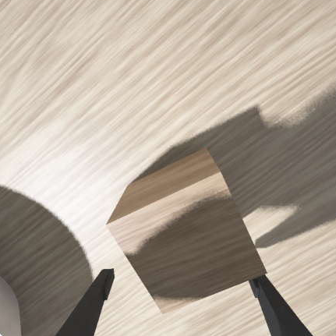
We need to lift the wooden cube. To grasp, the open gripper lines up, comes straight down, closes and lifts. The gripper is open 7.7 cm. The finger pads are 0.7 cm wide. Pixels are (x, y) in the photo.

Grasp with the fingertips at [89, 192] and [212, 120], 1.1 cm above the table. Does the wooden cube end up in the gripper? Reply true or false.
false
